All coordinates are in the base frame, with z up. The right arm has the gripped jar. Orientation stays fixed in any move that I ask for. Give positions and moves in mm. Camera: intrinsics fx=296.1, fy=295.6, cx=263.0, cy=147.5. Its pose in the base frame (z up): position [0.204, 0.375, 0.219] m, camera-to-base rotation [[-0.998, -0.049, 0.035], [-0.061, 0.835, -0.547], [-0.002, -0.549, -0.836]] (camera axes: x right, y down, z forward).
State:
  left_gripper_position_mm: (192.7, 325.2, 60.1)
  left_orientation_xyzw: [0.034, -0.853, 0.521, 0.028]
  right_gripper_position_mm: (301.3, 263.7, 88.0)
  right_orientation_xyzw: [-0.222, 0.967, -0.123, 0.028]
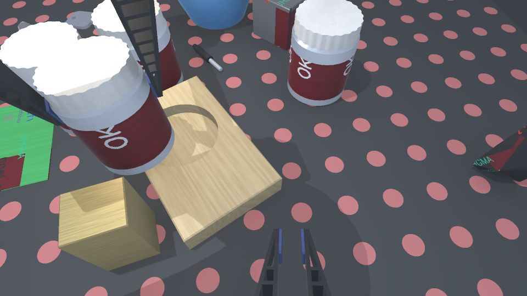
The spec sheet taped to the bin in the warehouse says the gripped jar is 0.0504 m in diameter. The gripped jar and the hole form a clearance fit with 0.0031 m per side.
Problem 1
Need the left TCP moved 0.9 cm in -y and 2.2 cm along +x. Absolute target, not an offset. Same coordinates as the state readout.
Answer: (214.7, 316.2, 60.1)
